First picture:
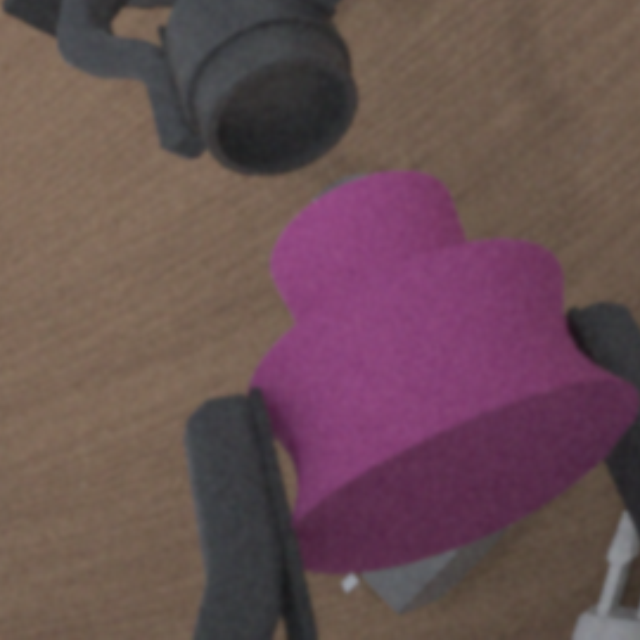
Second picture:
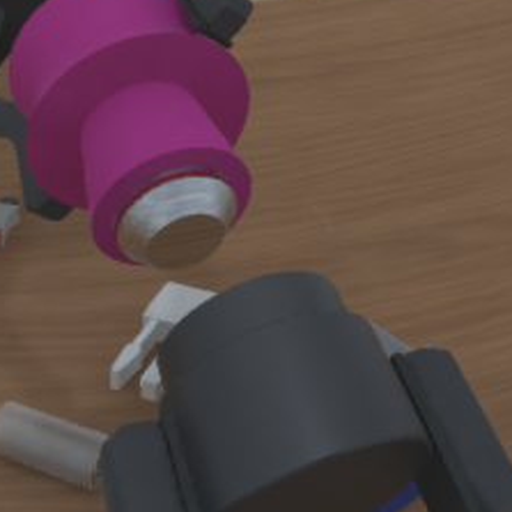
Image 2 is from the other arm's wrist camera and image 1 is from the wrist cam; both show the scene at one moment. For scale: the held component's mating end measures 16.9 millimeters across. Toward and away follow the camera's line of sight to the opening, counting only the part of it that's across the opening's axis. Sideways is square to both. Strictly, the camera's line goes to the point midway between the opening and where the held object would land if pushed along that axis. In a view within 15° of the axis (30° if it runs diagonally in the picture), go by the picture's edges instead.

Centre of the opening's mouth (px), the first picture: (283, 120)
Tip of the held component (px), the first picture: (348, 206)
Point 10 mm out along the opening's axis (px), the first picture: (303, 168)
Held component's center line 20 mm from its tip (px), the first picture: (401, 329)
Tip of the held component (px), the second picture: (185, 242)
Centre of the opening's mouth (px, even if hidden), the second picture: (248, 332)
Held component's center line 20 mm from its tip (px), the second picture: (146, 145)
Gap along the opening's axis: 18 mm
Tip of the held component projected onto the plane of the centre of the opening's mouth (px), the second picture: (226, 349)
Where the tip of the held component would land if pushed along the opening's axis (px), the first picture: (308, 116)
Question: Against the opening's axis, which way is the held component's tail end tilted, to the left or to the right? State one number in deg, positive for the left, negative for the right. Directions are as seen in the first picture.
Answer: 0
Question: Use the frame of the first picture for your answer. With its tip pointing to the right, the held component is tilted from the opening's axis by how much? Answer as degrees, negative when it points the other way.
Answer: 0
